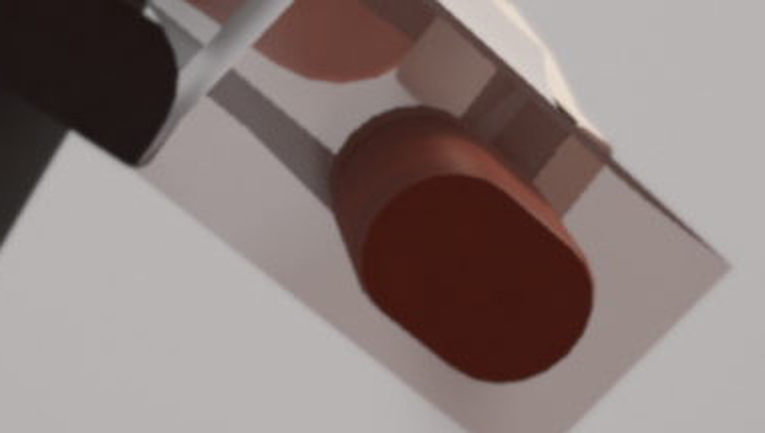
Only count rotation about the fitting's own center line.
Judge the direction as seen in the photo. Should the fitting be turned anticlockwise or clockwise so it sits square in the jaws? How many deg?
Anticlockwise, 5°
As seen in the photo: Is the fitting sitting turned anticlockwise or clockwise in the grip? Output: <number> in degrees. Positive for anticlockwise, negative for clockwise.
-5
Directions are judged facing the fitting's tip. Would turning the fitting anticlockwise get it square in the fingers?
Yes
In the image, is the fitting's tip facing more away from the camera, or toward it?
Toward
